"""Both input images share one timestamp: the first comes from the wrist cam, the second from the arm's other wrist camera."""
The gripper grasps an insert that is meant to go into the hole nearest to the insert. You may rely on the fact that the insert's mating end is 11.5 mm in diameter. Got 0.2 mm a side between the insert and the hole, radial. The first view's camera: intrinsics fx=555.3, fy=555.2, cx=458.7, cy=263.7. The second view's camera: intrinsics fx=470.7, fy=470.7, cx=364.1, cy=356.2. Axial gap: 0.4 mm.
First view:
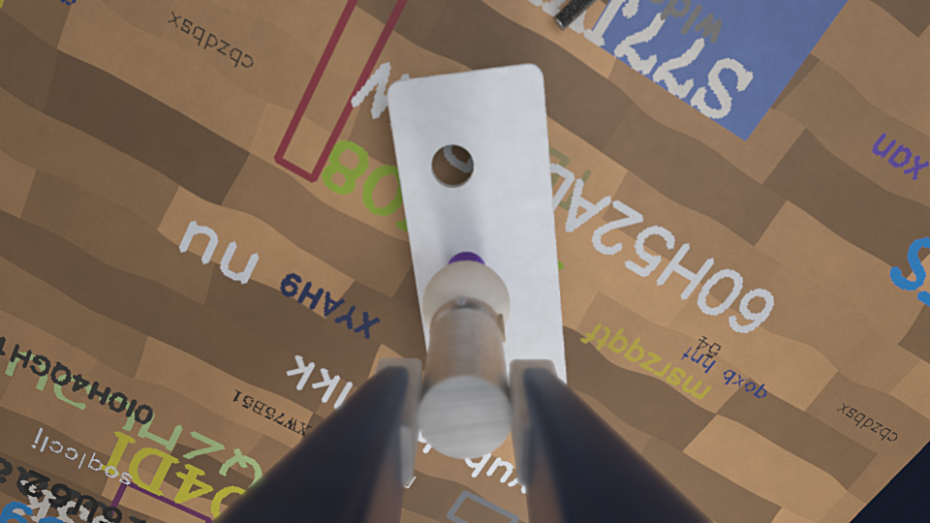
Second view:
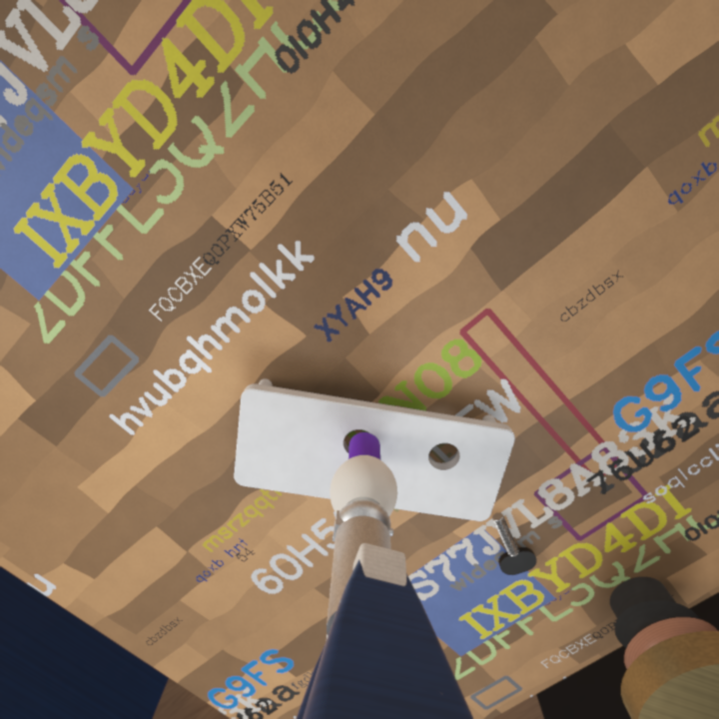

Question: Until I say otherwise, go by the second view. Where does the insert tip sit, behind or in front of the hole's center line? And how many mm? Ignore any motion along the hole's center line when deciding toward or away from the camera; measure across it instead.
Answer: Behind, 0.5 mm
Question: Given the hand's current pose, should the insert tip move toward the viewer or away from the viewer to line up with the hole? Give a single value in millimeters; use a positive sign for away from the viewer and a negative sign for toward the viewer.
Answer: -0.5
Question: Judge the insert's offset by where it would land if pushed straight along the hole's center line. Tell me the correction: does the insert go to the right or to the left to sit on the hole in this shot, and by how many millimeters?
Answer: To the left, 2.2 millimeters
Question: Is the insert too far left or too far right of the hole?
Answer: right
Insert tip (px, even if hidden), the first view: (466, 270)
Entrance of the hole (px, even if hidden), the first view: (466, 276)
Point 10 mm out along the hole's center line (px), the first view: (466, 288)
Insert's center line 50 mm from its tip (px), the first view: (465, 345)
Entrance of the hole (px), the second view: (359, 443)
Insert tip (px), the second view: (364, 445)
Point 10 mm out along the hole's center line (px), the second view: (358, 458)
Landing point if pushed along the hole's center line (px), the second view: (364, 444)
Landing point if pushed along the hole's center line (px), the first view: (466, 269)
